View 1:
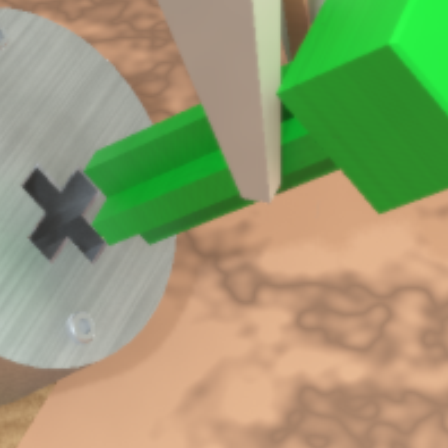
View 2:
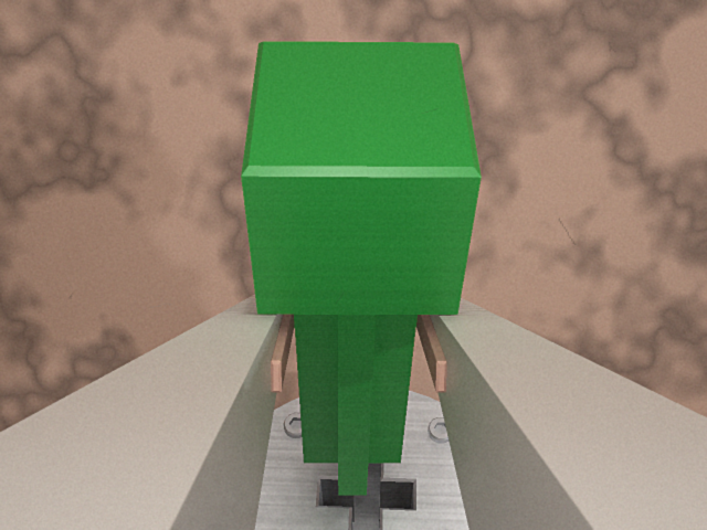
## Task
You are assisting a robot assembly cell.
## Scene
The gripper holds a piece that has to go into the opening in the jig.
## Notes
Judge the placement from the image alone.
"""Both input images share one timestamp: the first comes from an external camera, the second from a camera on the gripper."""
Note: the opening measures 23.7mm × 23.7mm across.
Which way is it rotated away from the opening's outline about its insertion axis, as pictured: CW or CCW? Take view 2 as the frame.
CCW

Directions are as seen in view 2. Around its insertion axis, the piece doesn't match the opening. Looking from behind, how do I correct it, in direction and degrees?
Clockwise by 3°

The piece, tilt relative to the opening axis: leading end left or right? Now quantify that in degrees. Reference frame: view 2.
Left, 1 degree

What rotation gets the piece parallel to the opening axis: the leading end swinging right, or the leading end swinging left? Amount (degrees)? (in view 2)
Right, 1 degree

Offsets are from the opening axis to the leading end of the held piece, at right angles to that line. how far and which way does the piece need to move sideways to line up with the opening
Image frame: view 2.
3.4 mm right

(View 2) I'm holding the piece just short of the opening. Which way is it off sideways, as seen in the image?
Left.

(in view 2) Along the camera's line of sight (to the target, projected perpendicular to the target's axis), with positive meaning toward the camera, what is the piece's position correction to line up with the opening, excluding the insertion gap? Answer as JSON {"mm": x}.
{"mm": 5.1}

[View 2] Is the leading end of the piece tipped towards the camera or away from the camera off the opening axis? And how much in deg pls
Towards, 4 degrees
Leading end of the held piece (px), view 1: [122, 198]
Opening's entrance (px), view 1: [65, 213]
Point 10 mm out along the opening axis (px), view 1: [91, 198]
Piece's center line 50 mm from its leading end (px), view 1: [276, 132]
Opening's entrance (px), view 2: [366, 492]
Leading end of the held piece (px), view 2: [352, 450]
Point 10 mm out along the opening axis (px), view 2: [366, 476]
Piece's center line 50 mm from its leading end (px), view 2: [355, 321]
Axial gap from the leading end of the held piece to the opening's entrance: 13.4 mm
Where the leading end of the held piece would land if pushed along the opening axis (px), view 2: [352, 473]
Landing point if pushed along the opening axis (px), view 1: [87, 218]

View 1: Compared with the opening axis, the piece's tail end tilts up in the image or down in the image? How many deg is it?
Down, 4 degrees

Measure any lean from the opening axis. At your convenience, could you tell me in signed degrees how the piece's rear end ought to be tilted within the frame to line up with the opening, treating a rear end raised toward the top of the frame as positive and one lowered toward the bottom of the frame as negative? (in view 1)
+4°
